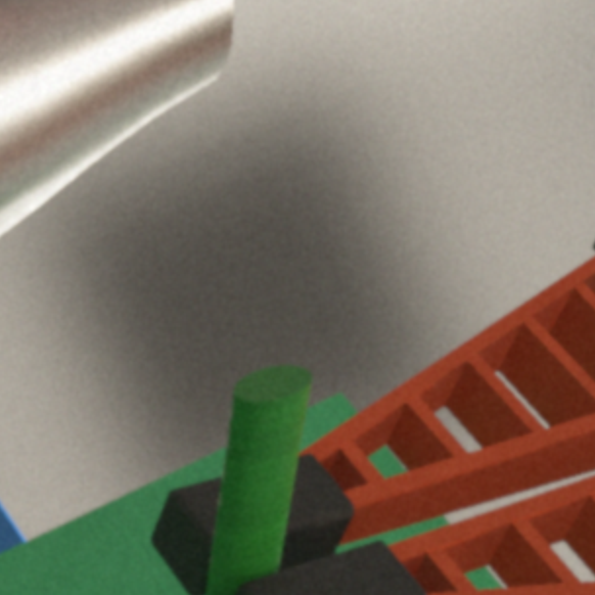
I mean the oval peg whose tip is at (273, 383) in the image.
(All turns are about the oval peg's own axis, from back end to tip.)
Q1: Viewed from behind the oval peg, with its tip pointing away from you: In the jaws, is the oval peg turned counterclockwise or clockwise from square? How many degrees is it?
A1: 10° counterclockwise
